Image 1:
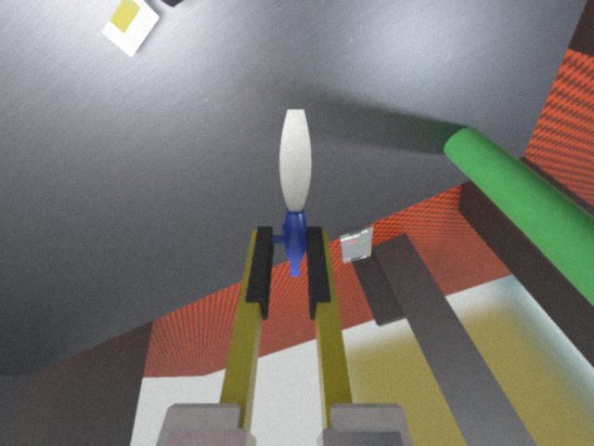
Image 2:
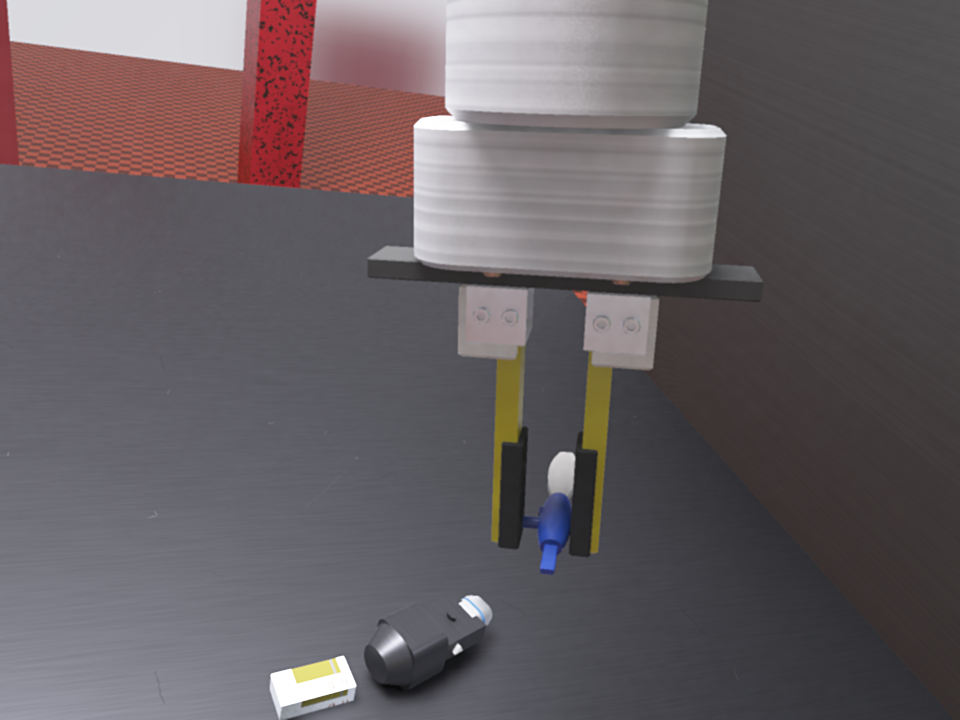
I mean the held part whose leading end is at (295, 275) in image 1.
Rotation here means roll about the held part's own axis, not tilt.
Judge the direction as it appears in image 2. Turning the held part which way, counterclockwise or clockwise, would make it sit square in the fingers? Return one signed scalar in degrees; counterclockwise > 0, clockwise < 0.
0
